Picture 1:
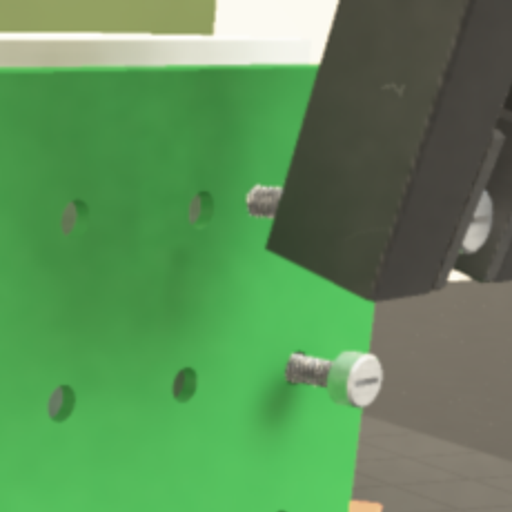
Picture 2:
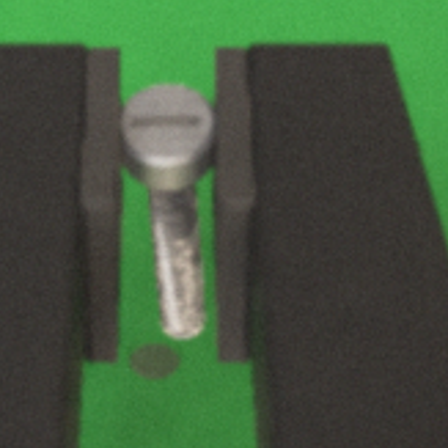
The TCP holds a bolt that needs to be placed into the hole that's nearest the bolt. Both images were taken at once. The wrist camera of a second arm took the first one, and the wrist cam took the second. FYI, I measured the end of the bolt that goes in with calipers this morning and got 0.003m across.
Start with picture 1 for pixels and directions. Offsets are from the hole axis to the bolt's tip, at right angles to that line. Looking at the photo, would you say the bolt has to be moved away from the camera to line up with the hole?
Yes

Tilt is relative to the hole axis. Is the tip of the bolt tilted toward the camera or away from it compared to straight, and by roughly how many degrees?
Toward the camera, 3°

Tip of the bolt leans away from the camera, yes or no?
No

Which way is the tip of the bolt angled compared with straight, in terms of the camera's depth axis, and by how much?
Toward the camera, 3°

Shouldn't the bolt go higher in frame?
No
